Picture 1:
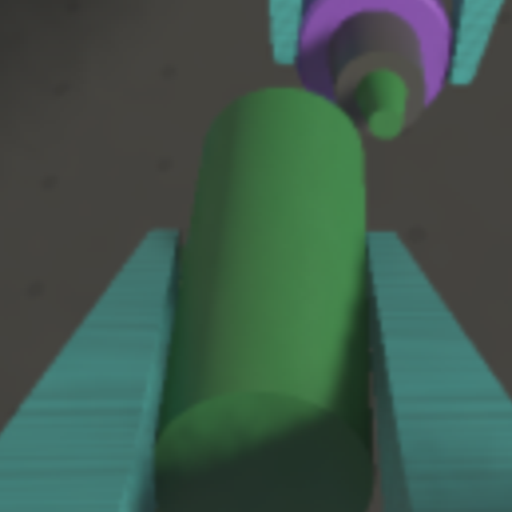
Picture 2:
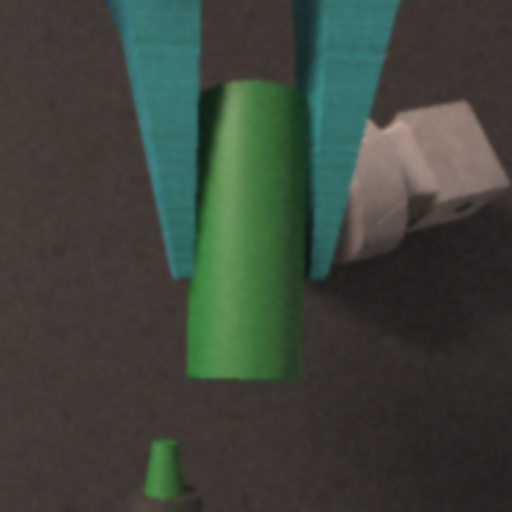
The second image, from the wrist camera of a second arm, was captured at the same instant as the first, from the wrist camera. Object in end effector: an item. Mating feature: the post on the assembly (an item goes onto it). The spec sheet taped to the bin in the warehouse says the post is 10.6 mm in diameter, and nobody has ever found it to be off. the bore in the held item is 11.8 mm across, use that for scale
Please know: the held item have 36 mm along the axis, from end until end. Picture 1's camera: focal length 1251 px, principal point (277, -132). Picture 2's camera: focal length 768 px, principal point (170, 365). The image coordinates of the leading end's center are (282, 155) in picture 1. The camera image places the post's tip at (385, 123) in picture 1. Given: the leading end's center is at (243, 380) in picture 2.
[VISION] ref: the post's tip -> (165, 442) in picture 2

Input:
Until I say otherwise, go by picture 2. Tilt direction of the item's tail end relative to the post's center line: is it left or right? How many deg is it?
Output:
Right, 1 degree

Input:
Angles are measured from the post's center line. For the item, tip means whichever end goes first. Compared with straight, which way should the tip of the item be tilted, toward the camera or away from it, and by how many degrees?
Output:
Away from the camera, 6°

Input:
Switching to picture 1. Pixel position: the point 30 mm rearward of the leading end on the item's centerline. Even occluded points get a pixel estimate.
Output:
(266, 407)

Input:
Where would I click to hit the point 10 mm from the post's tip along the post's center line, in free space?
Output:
(394, 175)

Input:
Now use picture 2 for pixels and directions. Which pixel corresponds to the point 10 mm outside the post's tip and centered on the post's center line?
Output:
(164, 366)

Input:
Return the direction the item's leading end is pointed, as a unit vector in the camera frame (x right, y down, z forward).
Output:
[-0.03, 1.00, -0.01]

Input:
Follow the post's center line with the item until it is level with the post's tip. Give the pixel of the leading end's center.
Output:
(243, 442)

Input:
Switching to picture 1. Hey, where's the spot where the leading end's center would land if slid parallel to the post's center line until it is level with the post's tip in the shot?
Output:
(282, 115)
